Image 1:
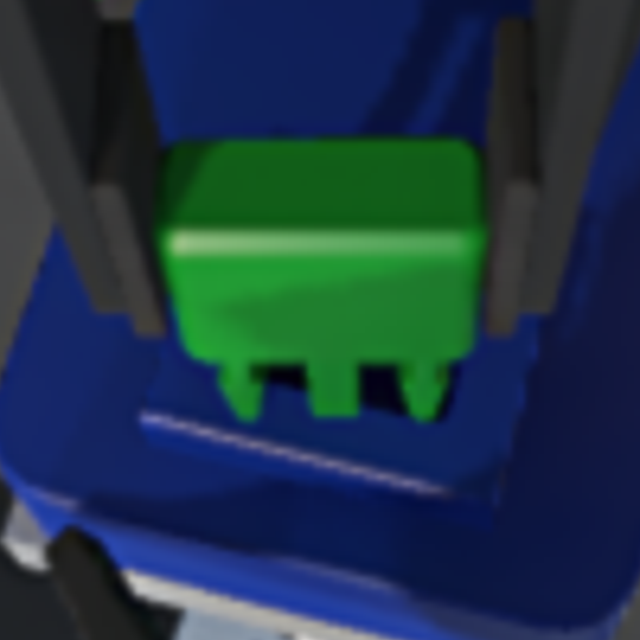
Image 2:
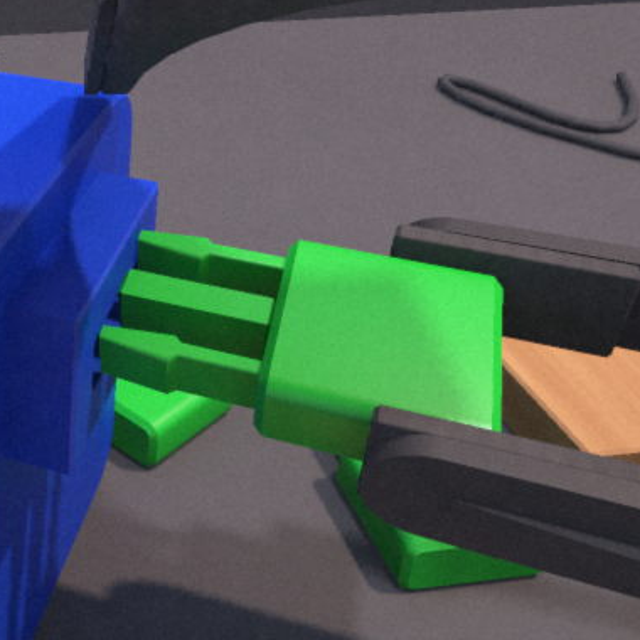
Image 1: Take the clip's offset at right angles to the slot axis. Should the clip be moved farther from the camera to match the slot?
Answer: Yes
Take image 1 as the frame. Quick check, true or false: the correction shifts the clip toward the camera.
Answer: False
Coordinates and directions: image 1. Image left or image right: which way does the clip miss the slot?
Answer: Image left
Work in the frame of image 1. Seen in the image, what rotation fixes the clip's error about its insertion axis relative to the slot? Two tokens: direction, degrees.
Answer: clockwise 14.8
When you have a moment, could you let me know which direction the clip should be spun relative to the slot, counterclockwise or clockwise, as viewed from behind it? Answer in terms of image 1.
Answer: Clockwise
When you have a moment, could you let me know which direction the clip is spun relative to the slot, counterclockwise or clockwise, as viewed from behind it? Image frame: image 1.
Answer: Counterclockwise
